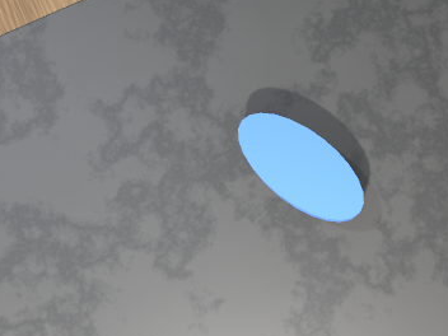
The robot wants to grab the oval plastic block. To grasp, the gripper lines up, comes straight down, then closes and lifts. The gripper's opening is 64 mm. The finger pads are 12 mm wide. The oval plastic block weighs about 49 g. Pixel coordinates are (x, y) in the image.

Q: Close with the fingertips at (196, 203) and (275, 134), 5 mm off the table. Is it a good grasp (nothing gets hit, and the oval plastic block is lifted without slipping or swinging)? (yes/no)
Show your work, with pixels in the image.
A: Way in: a finger hits the oval plastic block at (280, 136).
Answer: no
